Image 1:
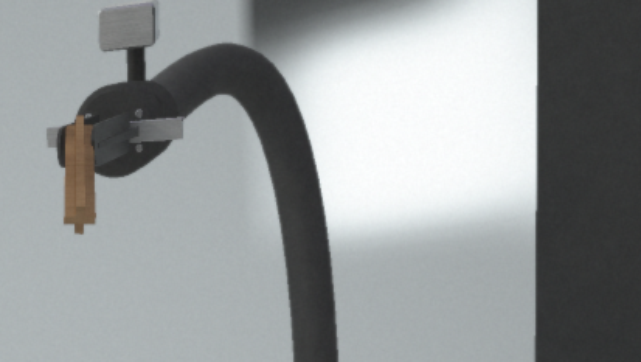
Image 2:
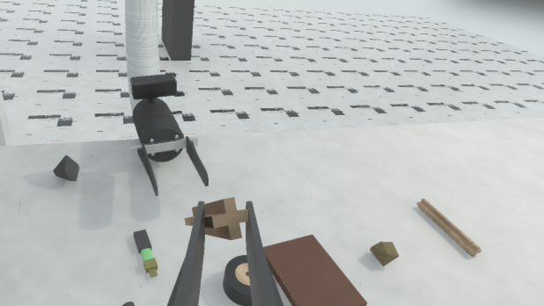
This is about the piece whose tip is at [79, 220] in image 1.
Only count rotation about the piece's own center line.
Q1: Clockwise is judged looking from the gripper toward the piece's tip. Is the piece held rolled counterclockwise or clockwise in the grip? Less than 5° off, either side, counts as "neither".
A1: Counterclockwise
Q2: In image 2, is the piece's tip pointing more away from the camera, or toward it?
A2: Away
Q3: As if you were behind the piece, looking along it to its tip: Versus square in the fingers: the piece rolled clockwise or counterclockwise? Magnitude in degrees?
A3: Counterclockwise, 11°
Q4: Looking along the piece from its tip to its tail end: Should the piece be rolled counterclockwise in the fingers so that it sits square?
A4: Yes
